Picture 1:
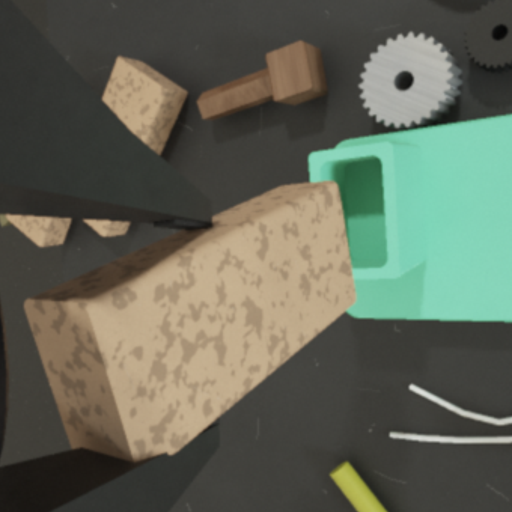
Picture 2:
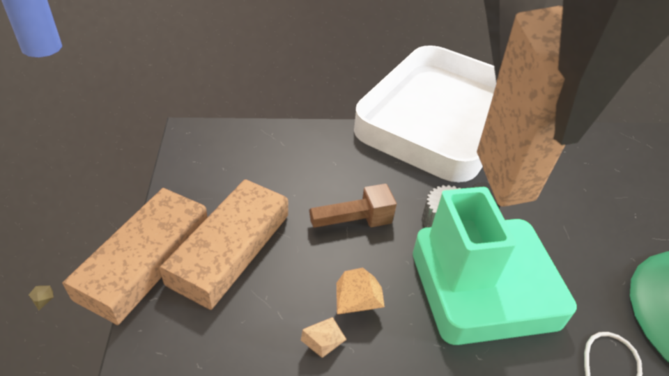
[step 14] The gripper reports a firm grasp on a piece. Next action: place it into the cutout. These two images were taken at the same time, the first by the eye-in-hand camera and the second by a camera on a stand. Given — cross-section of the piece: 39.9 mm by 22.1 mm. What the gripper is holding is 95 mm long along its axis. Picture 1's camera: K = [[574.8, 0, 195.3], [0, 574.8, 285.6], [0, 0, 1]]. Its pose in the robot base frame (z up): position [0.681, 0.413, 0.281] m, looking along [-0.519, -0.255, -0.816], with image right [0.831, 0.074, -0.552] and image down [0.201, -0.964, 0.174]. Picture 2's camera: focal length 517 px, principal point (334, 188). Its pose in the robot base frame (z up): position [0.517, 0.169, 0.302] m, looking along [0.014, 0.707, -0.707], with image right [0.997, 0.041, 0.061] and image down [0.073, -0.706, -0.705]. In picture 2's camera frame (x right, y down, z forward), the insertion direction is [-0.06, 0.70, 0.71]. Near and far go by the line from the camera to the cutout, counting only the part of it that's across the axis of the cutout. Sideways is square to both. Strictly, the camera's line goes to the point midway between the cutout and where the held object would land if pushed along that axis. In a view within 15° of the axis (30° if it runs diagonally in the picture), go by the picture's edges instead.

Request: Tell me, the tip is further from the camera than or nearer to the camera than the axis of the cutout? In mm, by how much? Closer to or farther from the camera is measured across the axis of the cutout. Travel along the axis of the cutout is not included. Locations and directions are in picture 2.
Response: nearer, 4 mm

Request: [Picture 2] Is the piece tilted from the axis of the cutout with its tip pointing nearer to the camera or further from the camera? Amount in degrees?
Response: further, 14.2°

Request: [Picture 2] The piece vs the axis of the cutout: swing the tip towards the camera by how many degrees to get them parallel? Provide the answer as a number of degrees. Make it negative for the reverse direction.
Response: +14.2

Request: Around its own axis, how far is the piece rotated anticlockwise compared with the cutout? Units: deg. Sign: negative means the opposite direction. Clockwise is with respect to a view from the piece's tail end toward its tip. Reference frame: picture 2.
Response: +0.7

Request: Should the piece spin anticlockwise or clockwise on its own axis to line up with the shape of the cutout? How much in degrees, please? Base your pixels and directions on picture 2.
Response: clockwise, 0.7°
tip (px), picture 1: (315, 245)
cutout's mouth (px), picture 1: (353, 214)
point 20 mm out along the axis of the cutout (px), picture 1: (334, 218)
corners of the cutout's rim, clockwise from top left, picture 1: (319, 162), (381, 154), (388, 267), (327, 269)
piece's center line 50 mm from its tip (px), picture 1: (218, 306)
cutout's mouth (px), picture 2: (477, 216)
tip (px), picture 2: (505, 173)
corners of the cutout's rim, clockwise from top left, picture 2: (449, 194), (483, 191), (508, 240), (471, 244)
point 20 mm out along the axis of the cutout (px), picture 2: (486, 194)
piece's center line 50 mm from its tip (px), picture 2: (529, 114)
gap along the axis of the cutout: 44 mm
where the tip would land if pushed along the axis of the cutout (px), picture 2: (485, 224)
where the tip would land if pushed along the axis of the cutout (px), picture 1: (359, 231)

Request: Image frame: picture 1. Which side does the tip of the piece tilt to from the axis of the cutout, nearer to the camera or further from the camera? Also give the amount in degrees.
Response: nearer, 10.8°

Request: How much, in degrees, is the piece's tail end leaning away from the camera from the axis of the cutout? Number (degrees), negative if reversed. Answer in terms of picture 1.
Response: +10.8

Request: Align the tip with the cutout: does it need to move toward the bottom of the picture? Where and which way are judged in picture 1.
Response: no

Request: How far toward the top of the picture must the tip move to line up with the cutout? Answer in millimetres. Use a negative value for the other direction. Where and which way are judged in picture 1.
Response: +7
